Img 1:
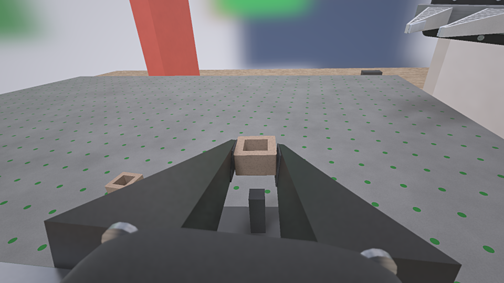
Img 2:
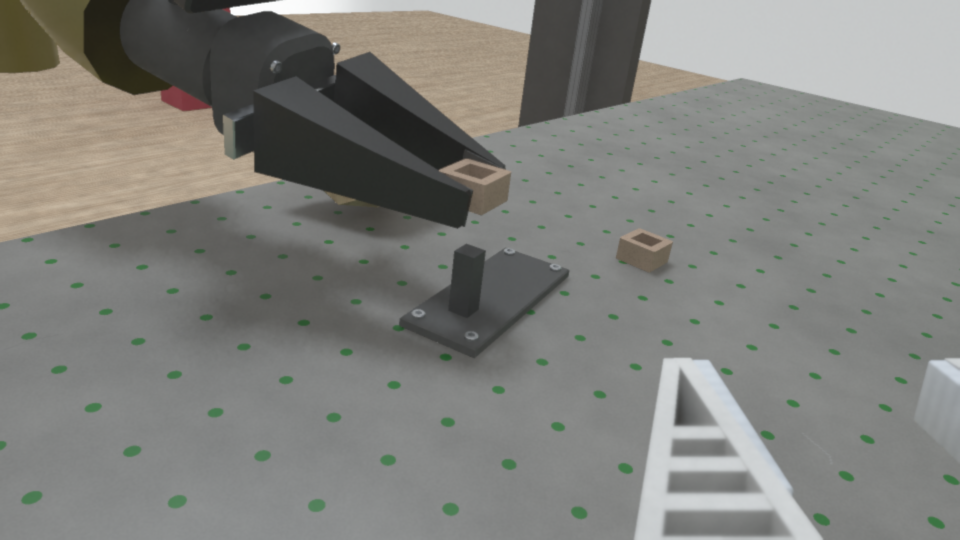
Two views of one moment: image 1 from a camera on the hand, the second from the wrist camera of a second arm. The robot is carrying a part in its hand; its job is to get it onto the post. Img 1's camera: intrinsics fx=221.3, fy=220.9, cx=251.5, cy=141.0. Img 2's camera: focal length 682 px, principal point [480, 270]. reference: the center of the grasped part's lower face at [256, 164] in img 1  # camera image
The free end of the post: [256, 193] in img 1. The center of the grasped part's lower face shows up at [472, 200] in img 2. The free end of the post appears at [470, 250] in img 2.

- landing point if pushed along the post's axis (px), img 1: [258, 194]
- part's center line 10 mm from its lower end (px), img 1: [255, 148]
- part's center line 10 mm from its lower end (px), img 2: [474, 176]
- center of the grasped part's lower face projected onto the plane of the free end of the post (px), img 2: [467, 250]
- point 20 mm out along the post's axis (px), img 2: [475, 204]
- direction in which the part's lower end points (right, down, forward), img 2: [-0.10, 0.88, 0.46]
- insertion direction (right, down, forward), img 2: [-0.11, 0.88, 0.46]
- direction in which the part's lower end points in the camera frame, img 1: [0.05, 0.89, 0.46]
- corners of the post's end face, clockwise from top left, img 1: [249, 188], [264, 188], [264, 199], [248, 199]
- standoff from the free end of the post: 22 mm
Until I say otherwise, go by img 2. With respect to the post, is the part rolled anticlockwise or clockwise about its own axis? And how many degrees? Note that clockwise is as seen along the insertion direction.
0°
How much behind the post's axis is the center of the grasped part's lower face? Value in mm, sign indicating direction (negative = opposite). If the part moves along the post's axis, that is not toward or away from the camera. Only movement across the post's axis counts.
0
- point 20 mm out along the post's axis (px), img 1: [255, 165]
